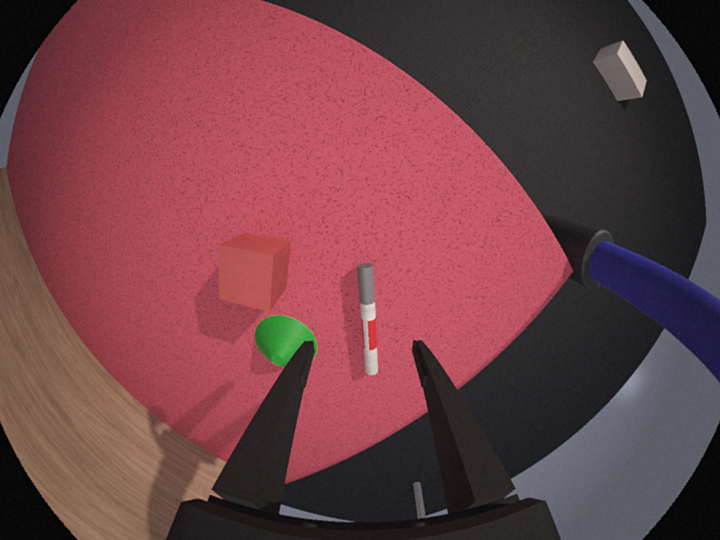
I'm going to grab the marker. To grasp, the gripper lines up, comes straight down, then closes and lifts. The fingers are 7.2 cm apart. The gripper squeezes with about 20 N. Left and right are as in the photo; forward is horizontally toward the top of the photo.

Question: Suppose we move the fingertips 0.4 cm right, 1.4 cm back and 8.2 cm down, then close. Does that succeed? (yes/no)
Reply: no

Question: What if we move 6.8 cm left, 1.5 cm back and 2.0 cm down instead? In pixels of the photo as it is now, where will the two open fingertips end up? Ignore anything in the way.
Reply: (246, 340) and (324, 345)

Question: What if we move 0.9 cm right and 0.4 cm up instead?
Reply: (326, 349) and (425, 348)

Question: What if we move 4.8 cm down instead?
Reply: (322, 314) and (402, 313)
